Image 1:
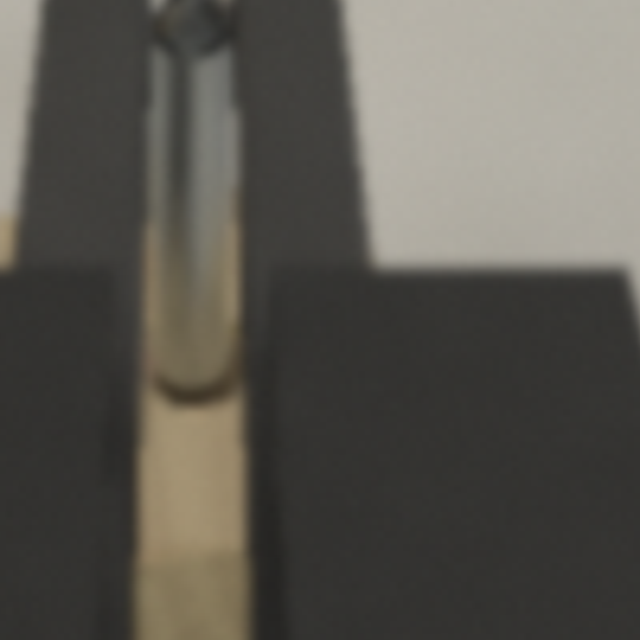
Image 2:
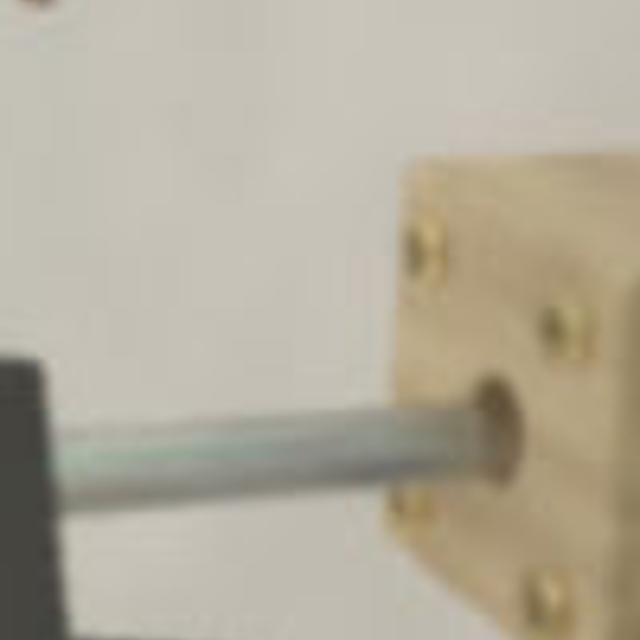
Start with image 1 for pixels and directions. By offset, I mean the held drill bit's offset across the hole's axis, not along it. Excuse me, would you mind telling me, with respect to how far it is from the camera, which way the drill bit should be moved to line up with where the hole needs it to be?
Farther from the camera

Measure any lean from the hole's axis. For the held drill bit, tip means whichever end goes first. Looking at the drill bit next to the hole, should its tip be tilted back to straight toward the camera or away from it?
Its tip should be tilted back away from the camera.

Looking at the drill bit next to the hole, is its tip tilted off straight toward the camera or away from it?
Its tip is tilted off toward the camera.

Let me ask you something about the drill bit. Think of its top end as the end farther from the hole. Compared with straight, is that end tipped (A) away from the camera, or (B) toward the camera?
A
